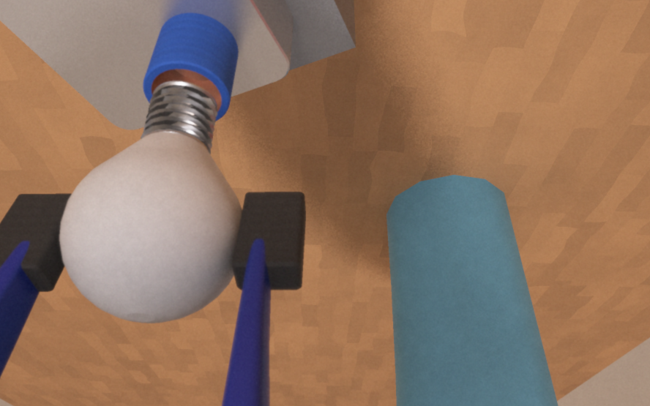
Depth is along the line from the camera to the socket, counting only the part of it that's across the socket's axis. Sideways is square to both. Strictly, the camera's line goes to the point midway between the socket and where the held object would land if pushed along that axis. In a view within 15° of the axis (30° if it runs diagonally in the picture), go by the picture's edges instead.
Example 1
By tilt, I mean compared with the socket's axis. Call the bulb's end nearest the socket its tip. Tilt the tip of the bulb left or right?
Right
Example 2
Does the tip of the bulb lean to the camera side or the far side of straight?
It leans to the camera side, by 4°.
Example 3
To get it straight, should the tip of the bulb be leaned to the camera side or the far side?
Lean it 4° to the far side.
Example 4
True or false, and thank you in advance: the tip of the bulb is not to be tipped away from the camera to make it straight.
False
